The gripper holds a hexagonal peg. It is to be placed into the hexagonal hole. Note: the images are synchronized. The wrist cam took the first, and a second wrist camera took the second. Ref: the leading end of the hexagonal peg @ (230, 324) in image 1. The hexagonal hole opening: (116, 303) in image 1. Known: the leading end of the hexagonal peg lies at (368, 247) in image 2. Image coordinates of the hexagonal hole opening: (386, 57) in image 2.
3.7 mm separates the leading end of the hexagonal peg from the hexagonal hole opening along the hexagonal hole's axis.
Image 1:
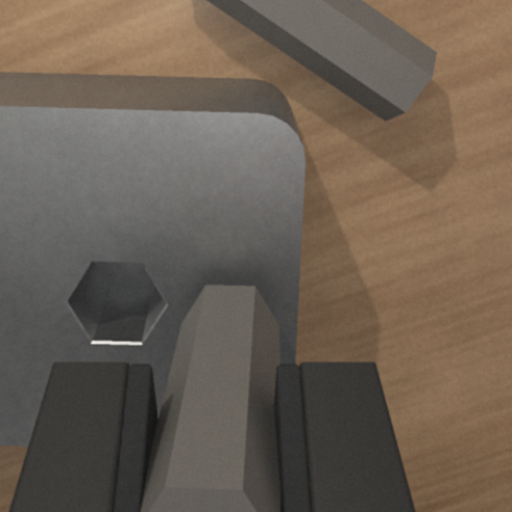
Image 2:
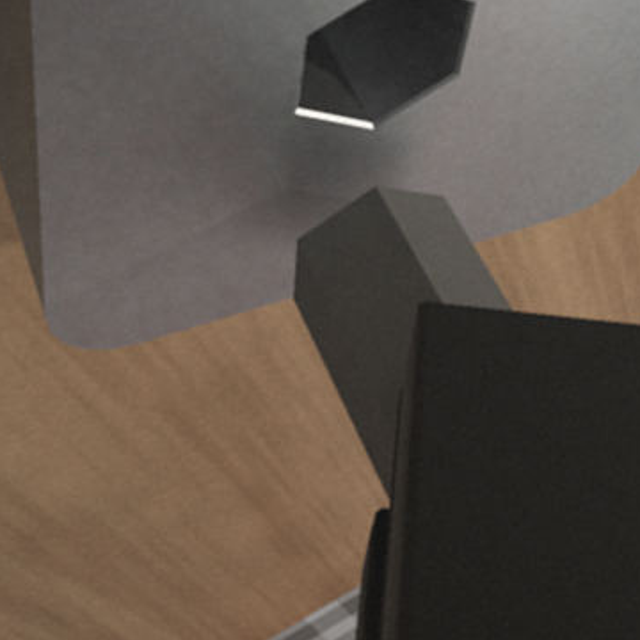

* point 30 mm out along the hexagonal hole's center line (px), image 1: (73, 438)
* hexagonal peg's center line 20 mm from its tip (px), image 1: (220, 412)
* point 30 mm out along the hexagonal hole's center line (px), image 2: (606, 433)
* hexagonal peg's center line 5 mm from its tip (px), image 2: (396, 298)
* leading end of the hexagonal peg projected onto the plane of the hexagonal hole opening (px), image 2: (349, 209)
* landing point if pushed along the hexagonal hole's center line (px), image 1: (230, 311)

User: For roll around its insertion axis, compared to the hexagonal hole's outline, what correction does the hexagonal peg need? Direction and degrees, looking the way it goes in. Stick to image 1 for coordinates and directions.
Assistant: Clockwise 2°

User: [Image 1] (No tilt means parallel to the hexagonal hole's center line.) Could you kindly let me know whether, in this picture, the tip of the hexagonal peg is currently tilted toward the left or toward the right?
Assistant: The tip is tilted toward the right.

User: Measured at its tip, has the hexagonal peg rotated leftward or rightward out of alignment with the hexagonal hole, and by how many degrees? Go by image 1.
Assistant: Rightward, 3°

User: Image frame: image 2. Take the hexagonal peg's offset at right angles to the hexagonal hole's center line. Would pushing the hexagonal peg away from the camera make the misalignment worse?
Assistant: Yes

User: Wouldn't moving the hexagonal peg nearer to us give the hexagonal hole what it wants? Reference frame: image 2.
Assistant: Yes

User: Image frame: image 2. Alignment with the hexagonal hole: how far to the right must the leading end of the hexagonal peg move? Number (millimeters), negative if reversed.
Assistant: 7

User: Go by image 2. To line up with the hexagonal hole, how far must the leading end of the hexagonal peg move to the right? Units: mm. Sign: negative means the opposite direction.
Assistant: 7
